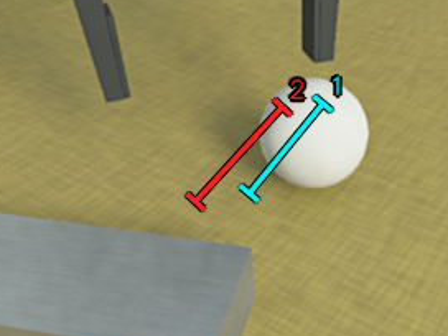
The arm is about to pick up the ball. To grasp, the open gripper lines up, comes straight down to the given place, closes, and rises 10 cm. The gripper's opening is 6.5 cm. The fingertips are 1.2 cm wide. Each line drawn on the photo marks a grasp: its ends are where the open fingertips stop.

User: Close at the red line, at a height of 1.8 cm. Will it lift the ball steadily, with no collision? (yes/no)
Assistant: no
